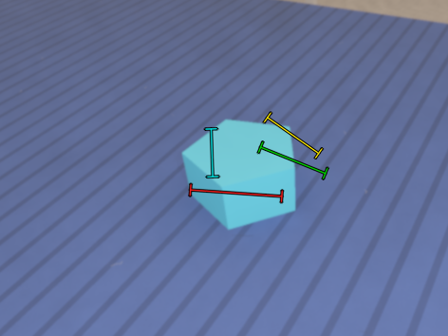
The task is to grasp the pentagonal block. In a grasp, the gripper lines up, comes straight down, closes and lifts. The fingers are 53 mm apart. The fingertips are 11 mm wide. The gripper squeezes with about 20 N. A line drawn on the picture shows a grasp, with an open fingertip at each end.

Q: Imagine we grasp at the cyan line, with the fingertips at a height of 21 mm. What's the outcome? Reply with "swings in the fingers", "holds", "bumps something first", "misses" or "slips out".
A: bumps something first
